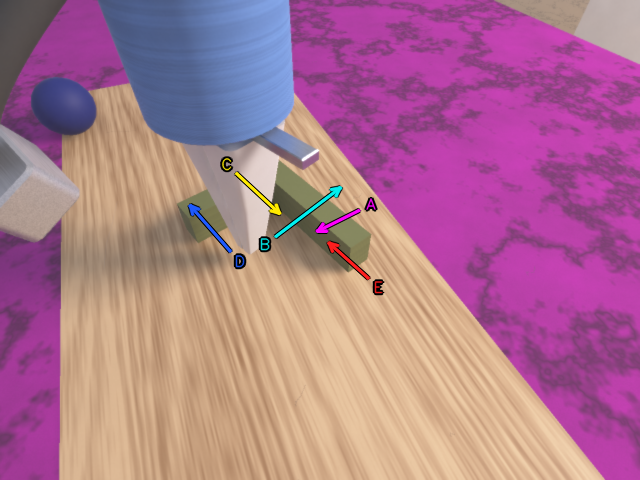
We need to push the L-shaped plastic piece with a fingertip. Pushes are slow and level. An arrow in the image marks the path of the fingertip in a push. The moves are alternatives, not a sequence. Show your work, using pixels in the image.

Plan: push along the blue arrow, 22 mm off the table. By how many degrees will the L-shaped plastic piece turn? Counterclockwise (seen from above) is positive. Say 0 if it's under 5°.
Center of mass: (277, 207)
Path: (230, 251) to (190, 205)
Looking along the push, its line passes 55 mm left of the center of mass.
Pushing on the left turns it clockwise.
Answer: -20

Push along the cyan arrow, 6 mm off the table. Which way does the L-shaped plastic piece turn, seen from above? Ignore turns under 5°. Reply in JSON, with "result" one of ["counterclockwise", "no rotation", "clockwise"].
Center of mass: (277, 207)
Path: (275, 236) to (340, 187)
Looking along the push, its line passes 16 mm right of the center of mass.
Pushing on the right turns it counterclockwise.
Answer: {"result": "counterclockwise"}
